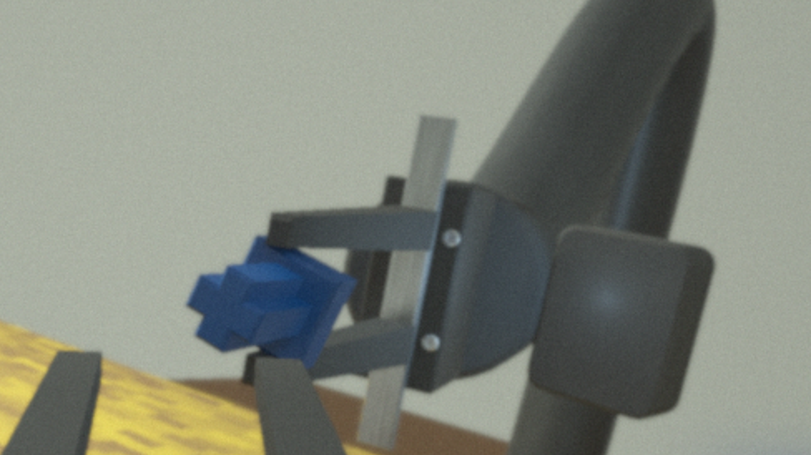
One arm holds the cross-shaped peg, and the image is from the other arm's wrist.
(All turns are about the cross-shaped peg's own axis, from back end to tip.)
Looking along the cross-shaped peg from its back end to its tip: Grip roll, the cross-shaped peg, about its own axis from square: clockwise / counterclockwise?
counterclockwise
